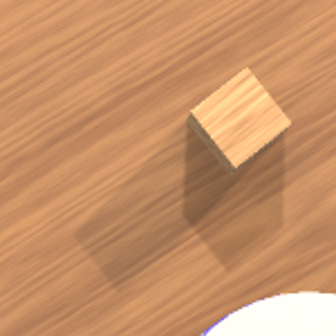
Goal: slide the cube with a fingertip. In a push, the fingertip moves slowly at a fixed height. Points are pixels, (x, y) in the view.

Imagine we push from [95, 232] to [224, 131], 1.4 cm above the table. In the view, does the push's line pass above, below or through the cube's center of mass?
Through it

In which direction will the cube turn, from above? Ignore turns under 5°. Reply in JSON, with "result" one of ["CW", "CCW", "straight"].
{"result": "straight"}
